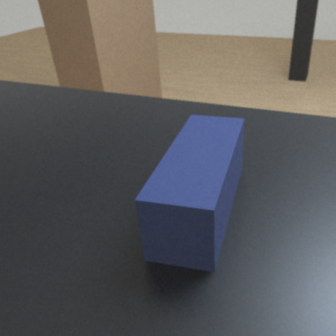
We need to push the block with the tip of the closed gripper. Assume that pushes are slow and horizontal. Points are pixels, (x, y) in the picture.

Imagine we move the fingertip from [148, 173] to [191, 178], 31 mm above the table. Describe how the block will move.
It slides, and turns counterclockwise by about 10° (seen from above).
